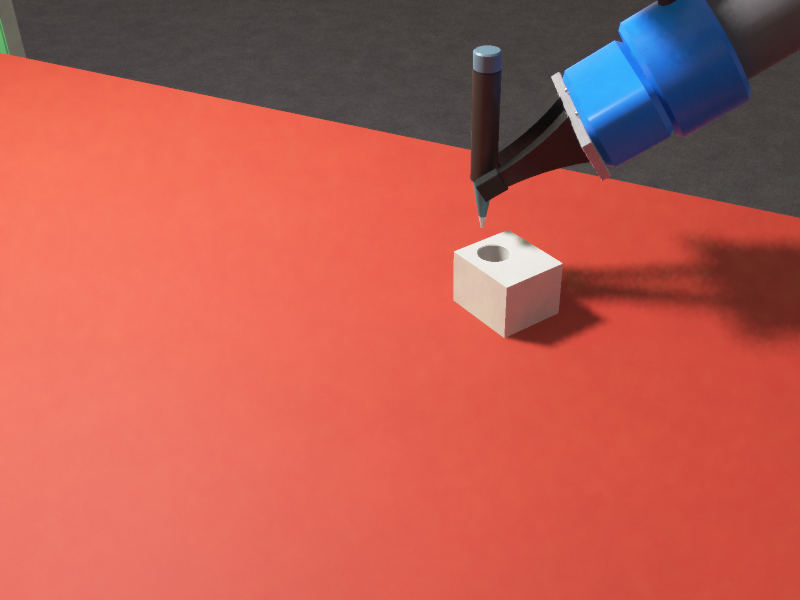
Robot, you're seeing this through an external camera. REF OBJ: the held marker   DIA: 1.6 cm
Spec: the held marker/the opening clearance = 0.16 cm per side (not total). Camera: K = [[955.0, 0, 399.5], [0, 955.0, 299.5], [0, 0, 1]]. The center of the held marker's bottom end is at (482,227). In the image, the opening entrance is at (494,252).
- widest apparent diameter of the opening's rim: 33 px
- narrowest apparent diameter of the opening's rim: 17 px
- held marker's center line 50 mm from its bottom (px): (484,153)
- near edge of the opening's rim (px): (493,261)
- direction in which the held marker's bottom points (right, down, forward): [0.02, 0.82, 0.57]
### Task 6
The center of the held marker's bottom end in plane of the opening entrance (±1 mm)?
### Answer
yes
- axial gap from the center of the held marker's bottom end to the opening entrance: 0.2 mm
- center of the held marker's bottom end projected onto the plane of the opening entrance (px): (482,227)
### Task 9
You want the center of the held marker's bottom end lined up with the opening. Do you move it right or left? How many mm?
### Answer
right, 7.7 mm
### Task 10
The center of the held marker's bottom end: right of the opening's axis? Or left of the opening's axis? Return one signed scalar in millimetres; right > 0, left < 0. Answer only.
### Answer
-7.7
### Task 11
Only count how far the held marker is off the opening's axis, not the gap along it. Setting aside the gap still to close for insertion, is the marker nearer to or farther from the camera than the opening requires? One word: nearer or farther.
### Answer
farther
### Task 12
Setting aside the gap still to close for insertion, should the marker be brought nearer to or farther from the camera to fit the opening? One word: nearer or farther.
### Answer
nearer
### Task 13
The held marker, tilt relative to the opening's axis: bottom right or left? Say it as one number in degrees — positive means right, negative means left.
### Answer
0
